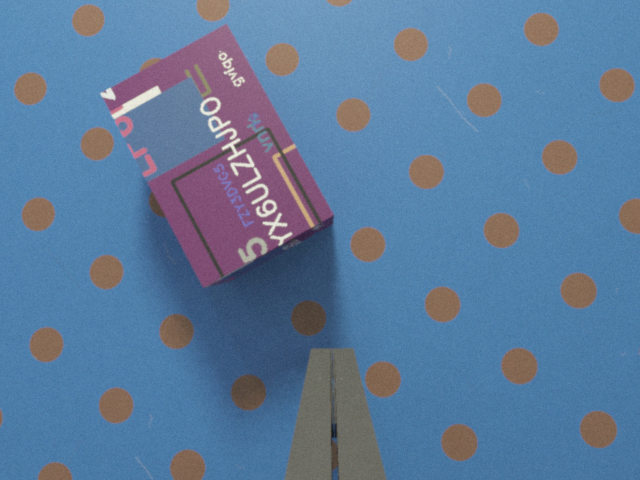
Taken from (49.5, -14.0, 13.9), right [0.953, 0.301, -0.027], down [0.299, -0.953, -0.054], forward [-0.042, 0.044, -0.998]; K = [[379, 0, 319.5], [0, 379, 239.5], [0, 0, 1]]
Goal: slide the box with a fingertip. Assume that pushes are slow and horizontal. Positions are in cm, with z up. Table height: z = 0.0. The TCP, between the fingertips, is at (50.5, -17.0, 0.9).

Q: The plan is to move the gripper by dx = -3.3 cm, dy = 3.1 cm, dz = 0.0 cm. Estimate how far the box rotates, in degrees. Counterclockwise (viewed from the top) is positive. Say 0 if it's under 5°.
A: 0
